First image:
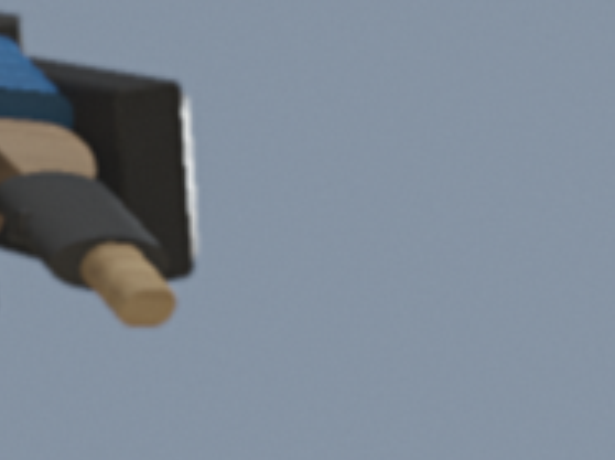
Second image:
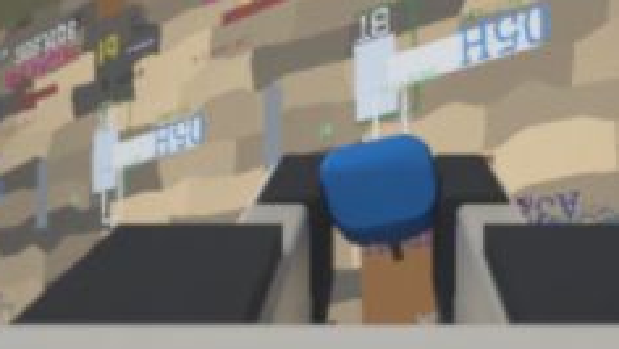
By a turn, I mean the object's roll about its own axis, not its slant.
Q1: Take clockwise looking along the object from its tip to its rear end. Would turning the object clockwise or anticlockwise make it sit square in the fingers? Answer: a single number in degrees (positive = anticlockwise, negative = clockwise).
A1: 12
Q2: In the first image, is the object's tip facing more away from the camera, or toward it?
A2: Toward
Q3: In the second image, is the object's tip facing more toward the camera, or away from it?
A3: Away
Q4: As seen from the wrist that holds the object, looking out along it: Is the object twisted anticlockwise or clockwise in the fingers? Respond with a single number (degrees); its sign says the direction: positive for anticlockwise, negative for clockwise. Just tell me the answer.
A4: 12
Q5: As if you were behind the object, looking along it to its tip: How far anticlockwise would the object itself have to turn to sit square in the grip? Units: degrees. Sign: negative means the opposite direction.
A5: -12
